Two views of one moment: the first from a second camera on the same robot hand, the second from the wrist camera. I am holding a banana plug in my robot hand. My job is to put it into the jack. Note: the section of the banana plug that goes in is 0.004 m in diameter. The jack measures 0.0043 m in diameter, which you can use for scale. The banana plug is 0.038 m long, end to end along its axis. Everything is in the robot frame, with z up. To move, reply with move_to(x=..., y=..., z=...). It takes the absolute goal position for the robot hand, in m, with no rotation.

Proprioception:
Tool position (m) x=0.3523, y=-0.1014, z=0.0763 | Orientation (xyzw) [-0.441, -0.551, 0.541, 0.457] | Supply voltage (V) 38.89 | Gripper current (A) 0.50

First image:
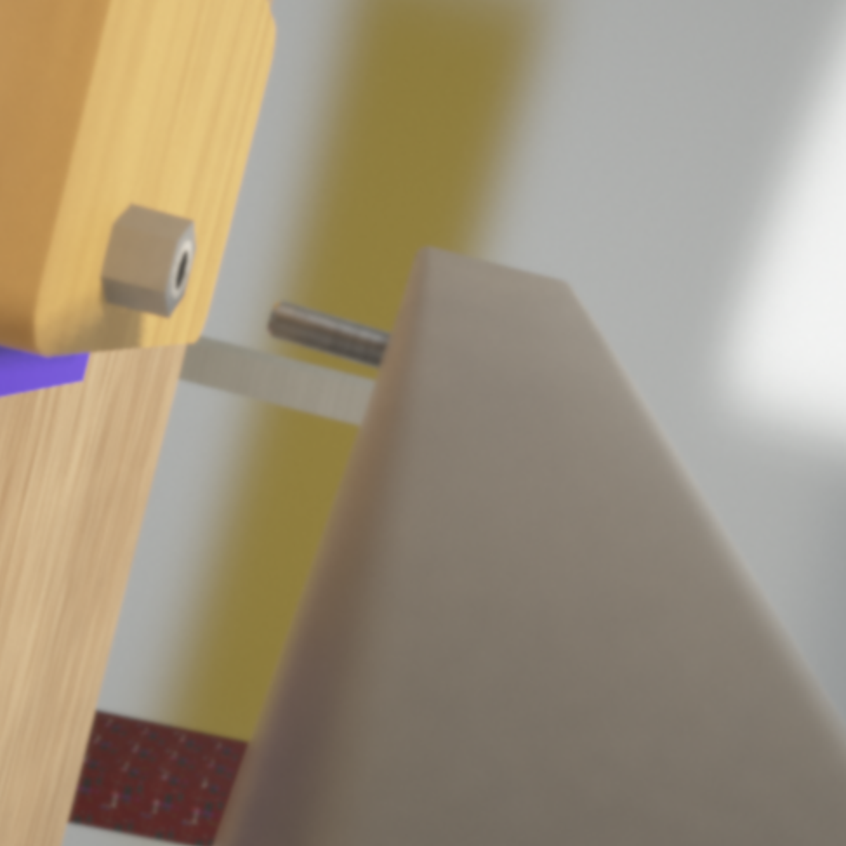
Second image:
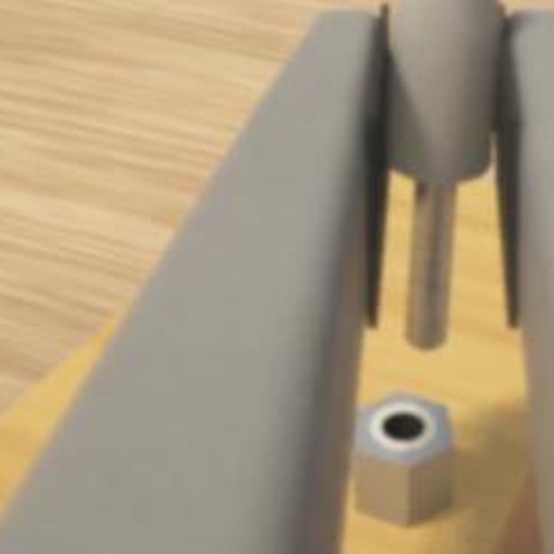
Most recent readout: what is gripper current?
0.50 A
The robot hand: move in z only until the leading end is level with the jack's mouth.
move_to(x=0.3523, y=-0.1014, z=0.0663)
